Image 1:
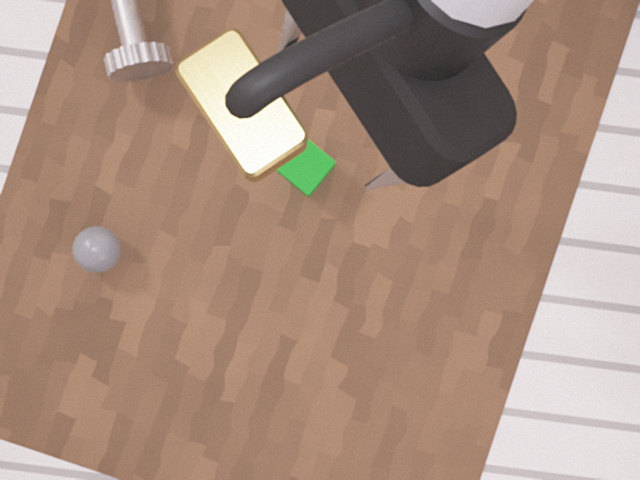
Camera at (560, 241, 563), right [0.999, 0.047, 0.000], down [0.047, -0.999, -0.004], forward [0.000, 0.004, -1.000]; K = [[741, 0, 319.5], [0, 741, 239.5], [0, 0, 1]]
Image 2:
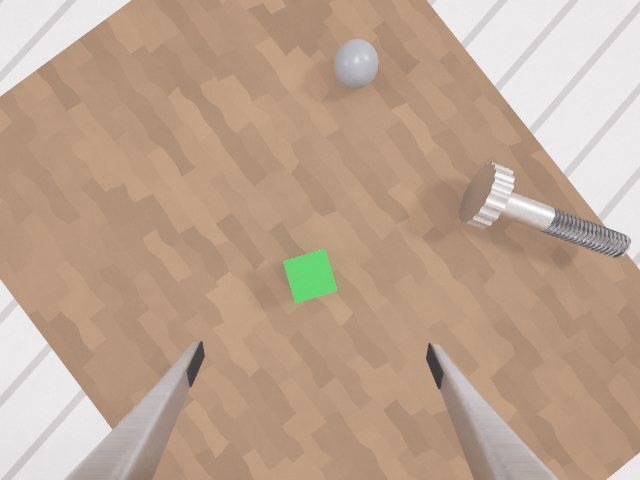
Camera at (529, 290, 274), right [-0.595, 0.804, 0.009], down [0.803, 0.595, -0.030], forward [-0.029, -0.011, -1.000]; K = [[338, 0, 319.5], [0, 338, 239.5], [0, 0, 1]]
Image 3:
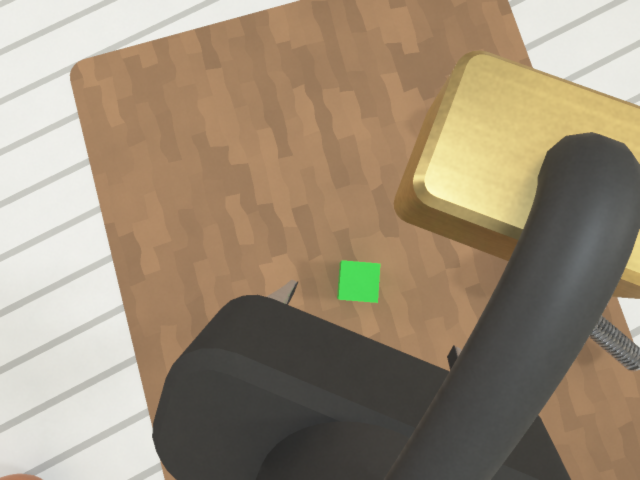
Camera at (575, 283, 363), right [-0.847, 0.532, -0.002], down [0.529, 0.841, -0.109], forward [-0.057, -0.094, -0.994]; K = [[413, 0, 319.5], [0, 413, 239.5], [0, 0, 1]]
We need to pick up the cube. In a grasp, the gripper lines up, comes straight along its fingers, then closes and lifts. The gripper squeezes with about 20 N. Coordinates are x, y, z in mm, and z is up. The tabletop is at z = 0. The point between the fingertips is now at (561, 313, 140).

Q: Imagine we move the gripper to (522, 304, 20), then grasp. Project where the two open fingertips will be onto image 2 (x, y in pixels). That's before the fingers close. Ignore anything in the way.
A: (279, 253) and (396, 254)

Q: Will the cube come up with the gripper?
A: Yes
